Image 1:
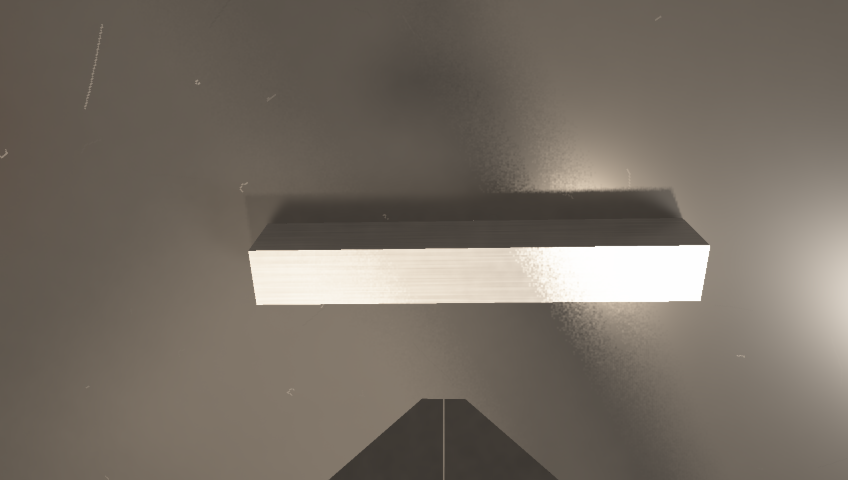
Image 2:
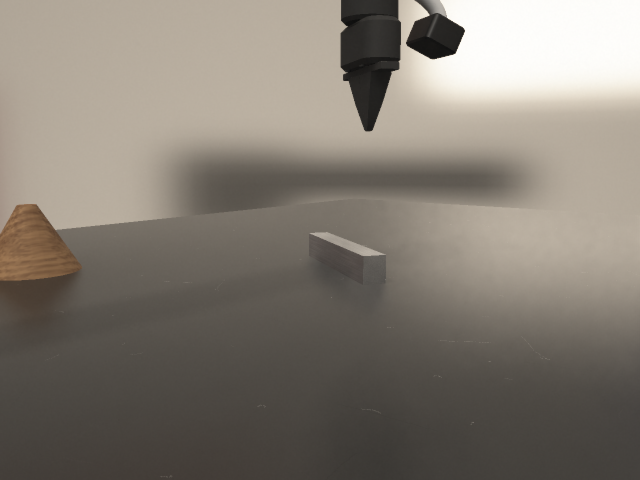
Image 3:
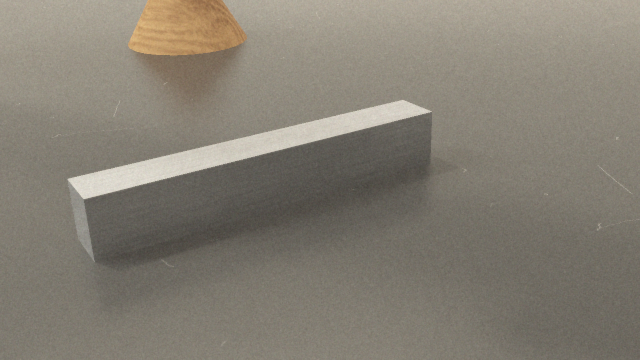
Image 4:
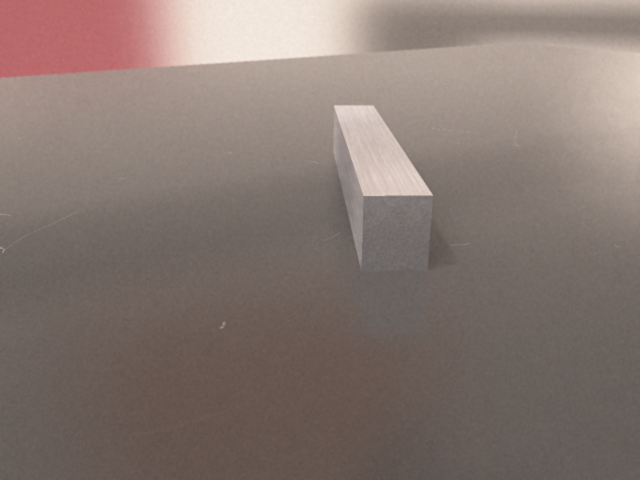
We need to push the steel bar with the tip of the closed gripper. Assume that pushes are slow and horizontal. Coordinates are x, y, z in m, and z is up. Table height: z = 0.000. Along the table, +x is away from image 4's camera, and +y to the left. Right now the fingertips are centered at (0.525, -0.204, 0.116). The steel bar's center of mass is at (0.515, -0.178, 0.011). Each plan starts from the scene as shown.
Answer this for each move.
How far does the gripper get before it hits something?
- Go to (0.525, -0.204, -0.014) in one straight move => About 0.116 m
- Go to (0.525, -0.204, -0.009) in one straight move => About 0.116 m
